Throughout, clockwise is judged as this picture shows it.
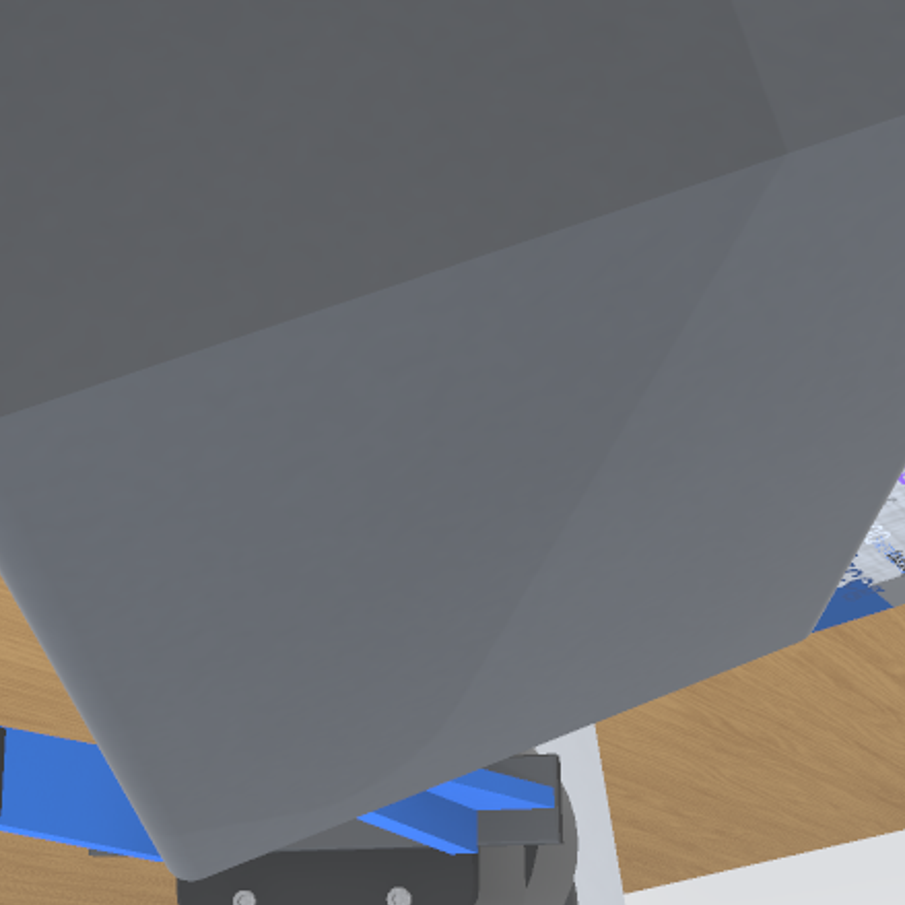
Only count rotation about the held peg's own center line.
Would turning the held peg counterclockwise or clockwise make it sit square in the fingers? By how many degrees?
clockwise, 22 degrees
